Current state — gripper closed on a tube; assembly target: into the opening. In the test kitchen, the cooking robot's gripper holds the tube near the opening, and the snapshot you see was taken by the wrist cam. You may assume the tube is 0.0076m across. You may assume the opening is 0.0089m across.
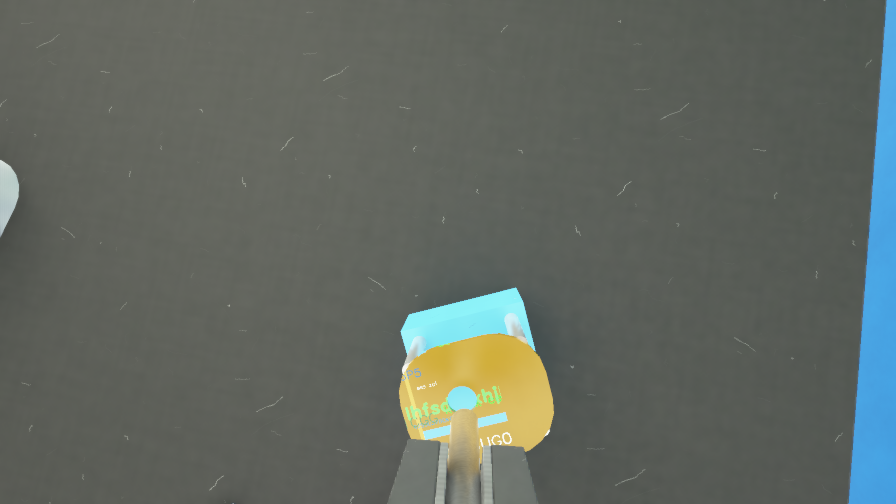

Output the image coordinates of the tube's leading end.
(464, 421)
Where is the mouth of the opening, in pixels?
(462, 400)
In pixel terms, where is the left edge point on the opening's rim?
(447, 400)
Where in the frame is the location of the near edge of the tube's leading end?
(464, 408)
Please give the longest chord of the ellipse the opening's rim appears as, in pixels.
30 px
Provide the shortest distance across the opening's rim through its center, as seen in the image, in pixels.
28 px
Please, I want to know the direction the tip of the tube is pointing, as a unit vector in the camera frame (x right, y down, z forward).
[0.04, -0.12, 0.99]
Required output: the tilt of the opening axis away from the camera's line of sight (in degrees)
23.7°
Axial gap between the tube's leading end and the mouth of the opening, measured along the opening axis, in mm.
10 mm
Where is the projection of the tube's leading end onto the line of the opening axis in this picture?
(461, 416)
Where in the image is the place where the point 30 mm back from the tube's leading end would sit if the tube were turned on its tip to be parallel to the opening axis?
(463, 484)
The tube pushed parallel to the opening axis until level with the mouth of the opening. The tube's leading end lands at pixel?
(464, 405)
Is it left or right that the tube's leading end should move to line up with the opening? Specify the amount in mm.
left, 1 mm
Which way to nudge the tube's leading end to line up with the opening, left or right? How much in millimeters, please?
left, 1 mm
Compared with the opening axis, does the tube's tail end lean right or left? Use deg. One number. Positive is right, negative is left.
0.0
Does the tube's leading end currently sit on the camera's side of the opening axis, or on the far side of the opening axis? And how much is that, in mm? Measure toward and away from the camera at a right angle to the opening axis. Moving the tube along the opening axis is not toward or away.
far side, 1 mm
